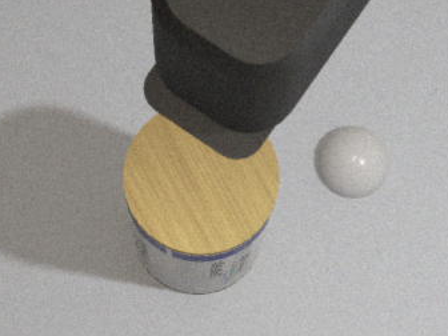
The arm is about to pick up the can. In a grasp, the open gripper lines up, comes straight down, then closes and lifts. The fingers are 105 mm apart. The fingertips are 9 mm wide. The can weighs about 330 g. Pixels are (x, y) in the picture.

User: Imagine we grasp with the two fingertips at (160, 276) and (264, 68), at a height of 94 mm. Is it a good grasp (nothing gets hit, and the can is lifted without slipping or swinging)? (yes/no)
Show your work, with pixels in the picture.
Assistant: Way in: clear.
The fingers overlap it by 28 mm from their tips.
Width at the pads: 65 mm
Once gripped, the pads press on it head-on.
Weight: about 330 g
Center of mass: (199, 206), 2 mm horizontally from the middle of where it's gripped
The pads can hold that.
Answer: yes
